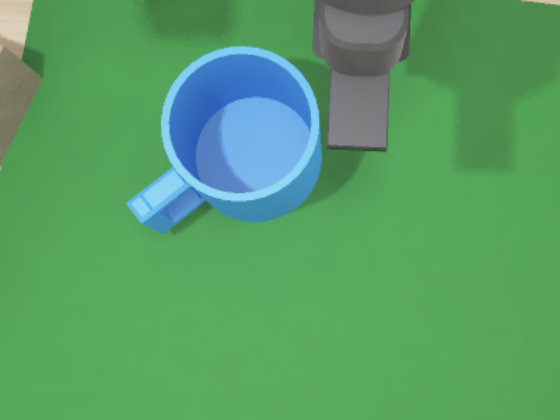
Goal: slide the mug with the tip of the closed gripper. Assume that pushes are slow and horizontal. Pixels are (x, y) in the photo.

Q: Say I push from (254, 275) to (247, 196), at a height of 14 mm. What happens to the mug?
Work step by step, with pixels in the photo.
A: In the photo, it goes mostly up.
The center of mass is at (239, 151). Projected to the push's height, it's at (244, 159).
The push's line passes through the center of mass.
Pushing up, through the center of mass, slides it with almost no turn.
Answer: It slides along with almost no turn.
